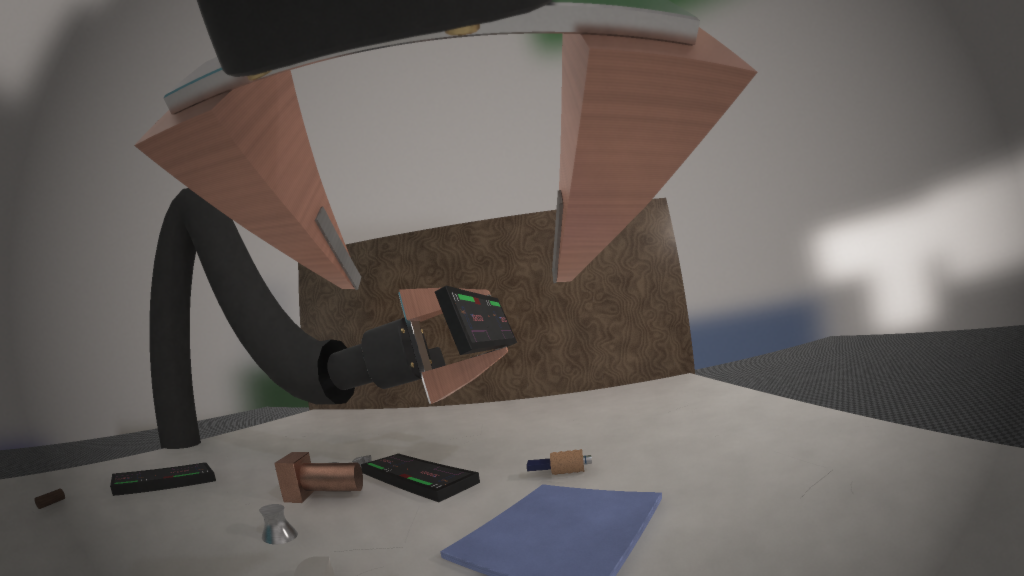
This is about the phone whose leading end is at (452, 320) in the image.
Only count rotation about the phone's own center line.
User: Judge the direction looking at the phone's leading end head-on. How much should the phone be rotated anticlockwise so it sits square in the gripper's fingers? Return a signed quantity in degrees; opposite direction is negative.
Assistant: -7
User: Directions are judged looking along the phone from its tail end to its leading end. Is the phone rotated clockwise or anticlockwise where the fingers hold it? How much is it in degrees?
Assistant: Clockwise, 7°
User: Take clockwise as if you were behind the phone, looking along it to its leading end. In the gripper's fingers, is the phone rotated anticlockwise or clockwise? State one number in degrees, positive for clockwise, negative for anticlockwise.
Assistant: 7
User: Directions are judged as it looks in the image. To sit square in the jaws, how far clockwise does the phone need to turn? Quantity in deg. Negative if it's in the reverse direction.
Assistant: 7
